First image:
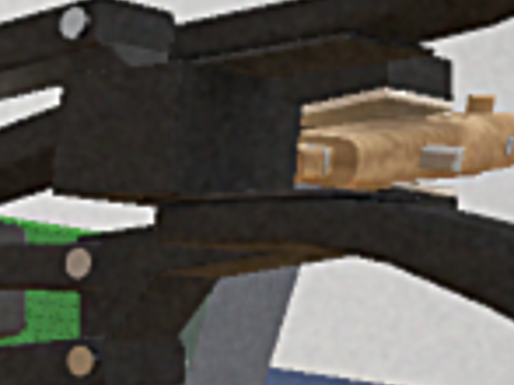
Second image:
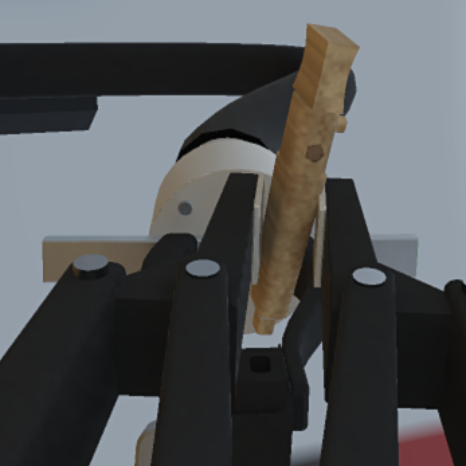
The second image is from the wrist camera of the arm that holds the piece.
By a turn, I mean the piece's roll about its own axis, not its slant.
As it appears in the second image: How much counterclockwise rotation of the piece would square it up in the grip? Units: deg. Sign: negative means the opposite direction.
-17
